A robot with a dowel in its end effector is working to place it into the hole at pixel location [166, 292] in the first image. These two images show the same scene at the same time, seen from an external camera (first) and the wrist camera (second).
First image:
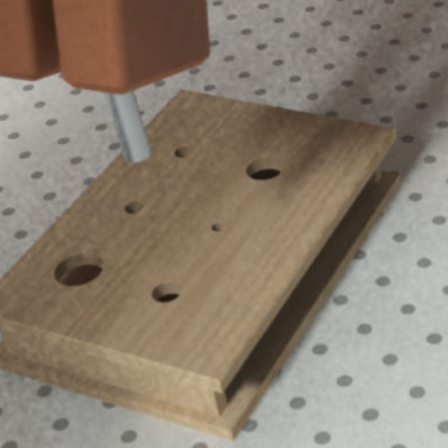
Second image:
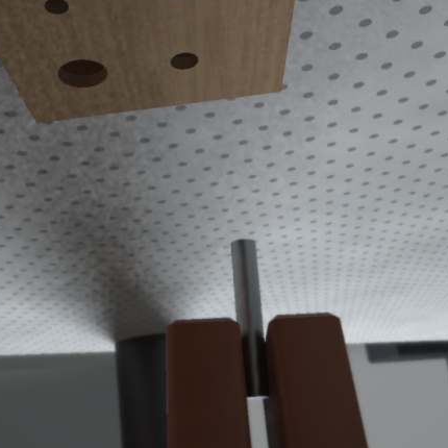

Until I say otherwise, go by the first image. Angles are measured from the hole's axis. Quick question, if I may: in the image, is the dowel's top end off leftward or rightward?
It is off 2° leftward.
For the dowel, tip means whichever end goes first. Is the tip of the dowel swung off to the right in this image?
Yes.
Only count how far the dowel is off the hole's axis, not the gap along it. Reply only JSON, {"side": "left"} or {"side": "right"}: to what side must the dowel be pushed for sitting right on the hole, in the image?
{"side": "left"}
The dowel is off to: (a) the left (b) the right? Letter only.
b
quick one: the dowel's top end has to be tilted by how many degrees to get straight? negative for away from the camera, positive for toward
+4°
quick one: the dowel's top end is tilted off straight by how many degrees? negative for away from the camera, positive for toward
-4°
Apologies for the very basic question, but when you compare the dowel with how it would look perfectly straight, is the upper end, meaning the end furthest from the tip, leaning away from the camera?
Yes
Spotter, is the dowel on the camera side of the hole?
Yes
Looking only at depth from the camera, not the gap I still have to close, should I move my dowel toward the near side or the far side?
Toward the far side.
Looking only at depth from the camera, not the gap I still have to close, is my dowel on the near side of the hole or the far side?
It's on the near side.
